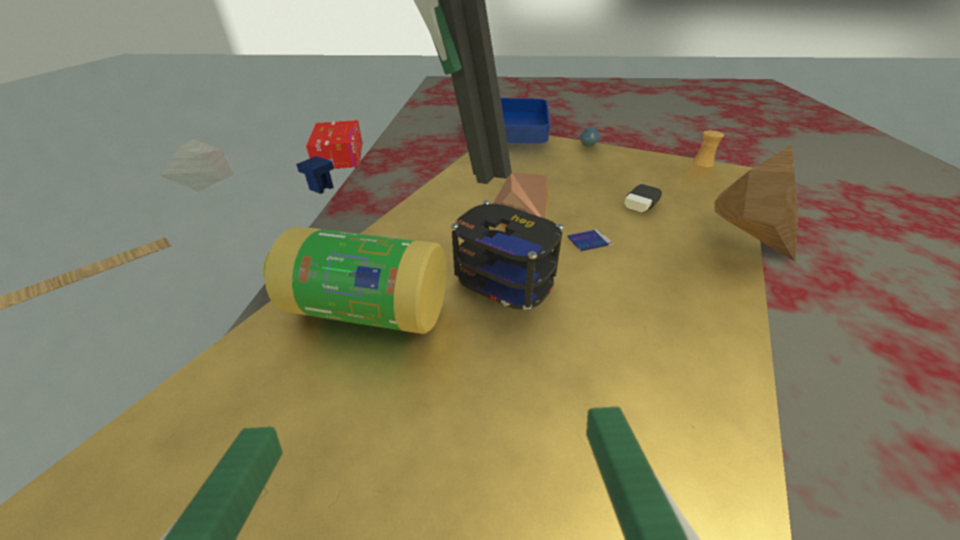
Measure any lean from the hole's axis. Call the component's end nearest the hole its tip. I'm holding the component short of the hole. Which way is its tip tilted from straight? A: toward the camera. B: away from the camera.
B
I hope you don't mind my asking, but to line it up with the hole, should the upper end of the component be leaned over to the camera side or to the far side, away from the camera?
Far side
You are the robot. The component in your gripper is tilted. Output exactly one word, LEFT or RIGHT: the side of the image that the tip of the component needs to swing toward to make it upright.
LEFT
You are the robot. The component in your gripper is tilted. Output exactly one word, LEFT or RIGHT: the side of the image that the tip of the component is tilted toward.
RIGHT
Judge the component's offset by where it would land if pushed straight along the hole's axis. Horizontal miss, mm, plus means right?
-3.6 mm
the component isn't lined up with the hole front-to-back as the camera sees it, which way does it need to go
forward, toward the camera
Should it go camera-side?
Yes.
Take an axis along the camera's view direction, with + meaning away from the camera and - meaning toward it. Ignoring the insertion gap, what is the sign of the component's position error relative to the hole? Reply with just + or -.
+
